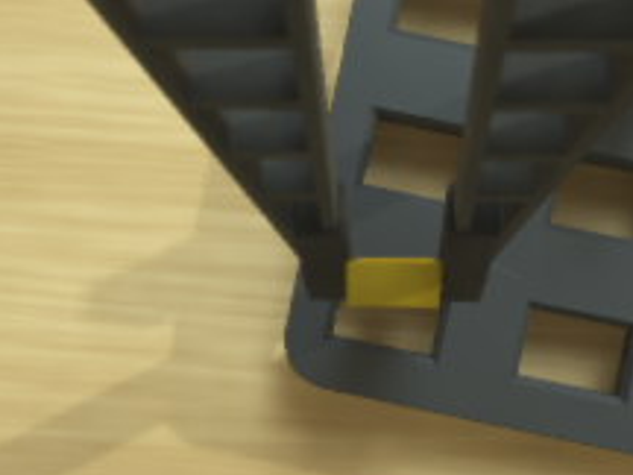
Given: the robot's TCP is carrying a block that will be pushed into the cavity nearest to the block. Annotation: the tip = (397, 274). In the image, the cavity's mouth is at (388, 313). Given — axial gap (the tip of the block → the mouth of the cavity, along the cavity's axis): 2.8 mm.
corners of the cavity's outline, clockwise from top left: (344, 269), (446, 290), (431, 358), (330, 336)
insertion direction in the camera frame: [0.03, -0.03, 1.00]
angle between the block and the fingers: 22°
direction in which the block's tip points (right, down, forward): [0.04, -0.06, 1.00]
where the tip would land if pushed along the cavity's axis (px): (397, 273)
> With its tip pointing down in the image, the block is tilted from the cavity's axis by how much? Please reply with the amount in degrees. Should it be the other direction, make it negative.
-1
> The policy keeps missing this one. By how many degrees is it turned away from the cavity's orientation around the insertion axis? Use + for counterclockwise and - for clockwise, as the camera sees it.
11°
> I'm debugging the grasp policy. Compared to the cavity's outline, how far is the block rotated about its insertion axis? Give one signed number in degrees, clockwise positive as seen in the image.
-11°
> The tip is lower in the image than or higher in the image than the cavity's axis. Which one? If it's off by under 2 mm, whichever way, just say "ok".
higher
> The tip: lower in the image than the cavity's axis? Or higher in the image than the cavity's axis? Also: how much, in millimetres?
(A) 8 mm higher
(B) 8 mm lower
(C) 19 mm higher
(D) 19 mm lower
A
